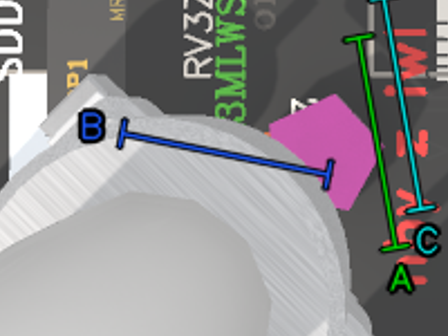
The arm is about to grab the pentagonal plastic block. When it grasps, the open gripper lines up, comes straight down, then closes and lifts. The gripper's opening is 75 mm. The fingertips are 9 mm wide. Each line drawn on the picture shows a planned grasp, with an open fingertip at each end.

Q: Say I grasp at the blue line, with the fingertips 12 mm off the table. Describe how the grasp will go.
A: A finger hits the pentagonal plastic block on the way in.
